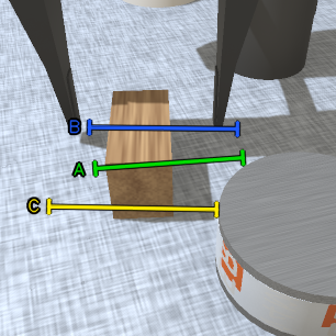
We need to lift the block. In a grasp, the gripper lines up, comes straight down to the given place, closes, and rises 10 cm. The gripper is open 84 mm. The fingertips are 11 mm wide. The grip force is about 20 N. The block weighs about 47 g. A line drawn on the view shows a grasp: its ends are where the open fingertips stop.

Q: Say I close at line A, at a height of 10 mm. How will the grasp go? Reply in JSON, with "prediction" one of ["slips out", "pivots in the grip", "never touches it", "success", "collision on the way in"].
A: {"prediction": "success"}
